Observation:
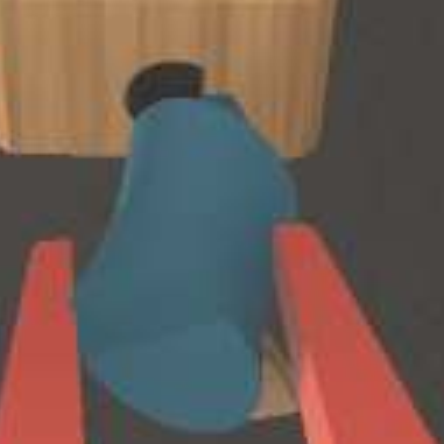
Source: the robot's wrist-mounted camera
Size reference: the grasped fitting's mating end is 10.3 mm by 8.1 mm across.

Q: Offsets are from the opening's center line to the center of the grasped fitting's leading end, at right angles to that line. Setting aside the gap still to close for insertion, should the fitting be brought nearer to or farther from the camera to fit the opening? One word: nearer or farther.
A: nearer
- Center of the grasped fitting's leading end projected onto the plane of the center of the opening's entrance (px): (226, 112)
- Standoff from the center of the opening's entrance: 2.8 mm

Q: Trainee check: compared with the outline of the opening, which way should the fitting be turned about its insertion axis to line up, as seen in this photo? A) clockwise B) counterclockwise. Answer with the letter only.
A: A

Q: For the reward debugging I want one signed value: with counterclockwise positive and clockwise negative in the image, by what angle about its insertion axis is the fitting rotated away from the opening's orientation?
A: 30°
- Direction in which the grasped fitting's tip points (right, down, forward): [0.23, -0.62, 0.75]
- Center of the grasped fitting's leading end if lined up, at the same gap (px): (173, 116)

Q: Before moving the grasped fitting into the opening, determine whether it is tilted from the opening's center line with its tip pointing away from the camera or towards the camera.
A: Away

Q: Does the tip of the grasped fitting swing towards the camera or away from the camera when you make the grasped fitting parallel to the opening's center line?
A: Towards
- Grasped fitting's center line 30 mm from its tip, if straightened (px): (236, 346)

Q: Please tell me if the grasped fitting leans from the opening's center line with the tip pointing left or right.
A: Right

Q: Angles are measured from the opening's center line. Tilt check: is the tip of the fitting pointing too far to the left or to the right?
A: right
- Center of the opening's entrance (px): (173, 99)
